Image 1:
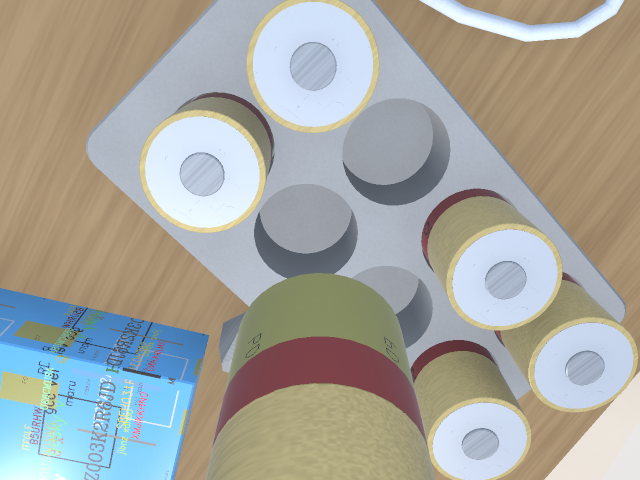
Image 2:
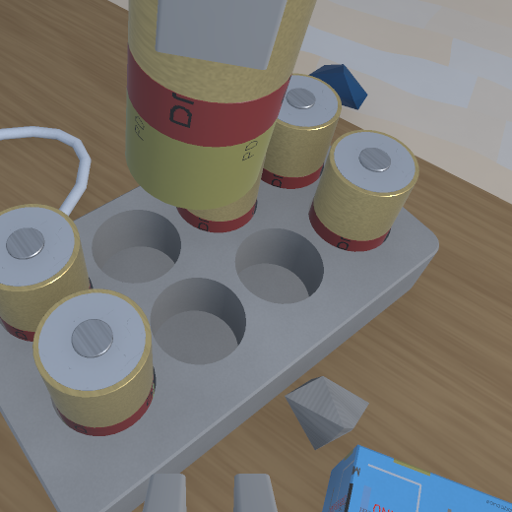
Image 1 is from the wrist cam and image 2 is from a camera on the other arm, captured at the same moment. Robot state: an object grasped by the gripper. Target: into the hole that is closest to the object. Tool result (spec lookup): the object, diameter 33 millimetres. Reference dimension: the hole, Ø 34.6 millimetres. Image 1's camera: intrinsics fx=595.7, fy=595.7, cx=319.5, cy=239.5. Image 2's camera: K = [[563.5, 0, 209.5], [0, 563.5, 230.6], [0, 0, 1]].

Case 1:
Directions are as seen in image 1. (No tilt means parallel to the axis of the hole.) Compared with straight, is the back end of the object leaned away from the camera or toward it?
Away from the camera
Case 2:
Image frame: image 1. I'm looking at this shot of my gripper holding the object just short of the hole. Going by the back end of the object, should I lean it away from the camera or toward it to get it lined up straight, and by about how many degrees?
Toward the camera, 4°
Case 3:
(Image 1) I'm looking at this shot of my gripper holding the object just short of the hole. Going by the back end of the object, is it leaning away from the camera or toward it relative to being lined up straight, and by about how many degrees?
Away from the camera, 4°
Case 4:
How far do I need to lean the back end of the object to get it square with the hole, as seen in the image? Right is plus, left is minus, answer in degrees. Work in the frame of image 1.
2°
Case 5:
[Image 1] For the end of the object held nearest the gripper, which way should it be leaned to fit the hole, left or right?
right
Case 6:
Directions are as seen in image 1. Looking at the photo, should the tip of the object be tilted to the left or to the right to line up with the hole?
To the left.
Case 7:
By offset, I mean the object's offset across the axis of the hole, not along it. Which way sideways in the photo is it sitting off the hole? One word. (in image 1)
right
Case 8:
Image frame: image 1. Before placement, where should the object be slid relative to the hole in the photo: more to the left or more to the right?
It should be slid more to the left.
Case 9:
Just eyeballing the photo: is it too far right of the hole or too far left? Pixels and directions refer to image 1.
It's too far right.
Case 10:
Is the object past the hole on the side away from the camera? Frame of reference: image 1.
No
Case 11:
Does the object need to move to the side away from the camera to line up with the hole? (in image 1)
Yes
